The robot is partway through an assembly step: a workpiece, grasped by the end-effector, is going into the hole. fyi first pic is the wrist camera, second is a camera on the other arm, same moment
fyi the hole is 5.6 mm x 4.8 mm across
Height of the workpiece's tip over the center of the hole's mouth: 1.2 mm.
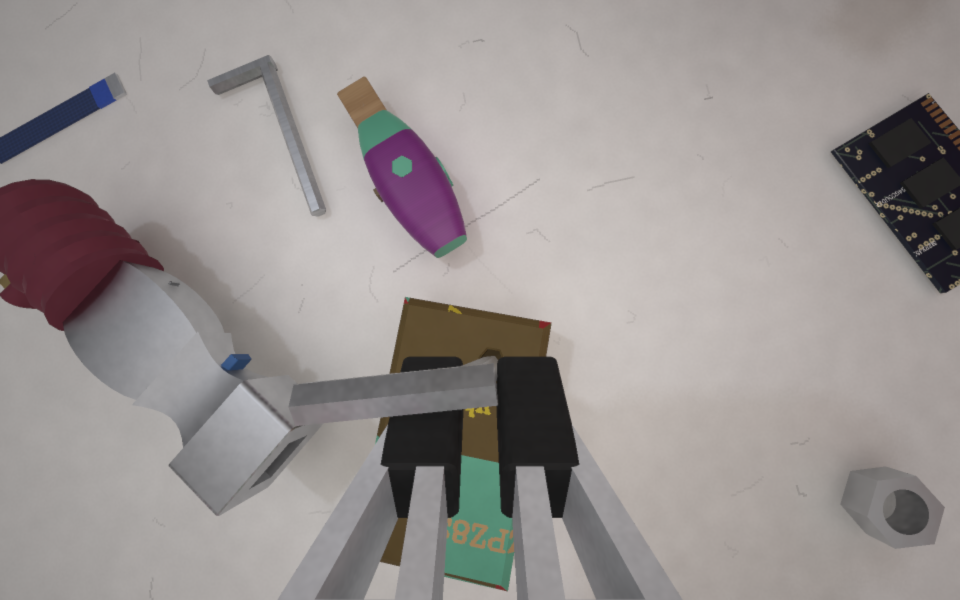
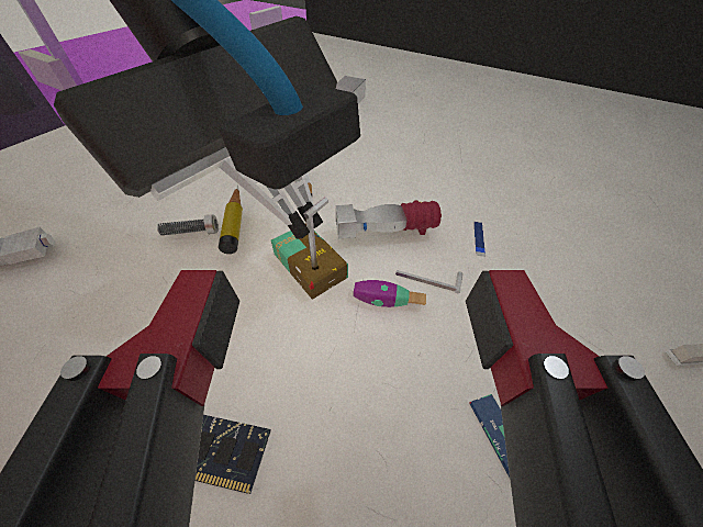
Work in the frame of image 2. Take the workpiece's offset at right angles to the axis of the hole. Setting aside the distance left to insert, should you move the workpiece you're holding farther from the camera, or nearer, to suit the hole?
Nearer

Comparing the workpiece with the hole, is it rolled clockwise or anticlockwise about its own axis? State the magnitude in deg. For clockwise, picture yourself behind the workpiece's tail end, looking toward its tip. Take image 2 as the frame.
anticlockwise, 16 deg

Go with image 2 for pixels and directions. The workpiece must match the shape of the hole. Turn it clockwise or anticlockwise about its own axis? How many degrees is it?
clockwise, 16 deg

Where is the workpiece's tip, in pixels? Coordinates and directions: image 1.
x=490, y=365

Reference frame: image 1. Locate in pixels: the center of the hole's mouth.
x=491, y=359

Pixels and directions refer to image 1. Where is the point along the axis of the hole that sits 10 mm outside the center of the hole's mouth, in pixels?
x=490, y=361

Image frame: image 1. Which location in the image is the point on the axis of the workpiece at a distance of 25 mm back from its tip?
x=485, y=371

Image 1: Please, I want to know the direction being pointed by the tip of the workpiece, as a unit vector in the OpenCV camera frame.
[0.06, 0.12, 0.99]

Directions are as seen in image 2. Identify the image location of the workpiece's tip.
x=314, y=265

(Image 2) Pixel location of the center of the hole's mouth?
x=315, y=267

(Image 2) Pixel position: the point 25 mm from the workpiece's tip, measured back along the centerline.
x=312, y=244

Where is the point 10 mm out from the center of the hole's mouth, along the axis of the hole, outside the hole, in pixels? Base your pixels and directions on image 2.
x=314, y=259

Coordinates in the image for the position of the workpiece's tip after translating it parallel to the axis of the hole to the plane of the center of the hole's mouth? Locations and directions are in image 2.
x=314, y=266

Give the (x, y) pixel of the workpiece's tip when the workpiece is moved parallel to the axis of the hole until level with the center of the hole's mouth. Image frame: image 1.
x=490, y=365

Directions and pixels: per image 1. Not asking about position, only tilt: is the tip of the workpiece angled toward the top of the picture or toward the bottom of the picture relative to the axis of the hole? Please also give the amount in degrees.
0 deg
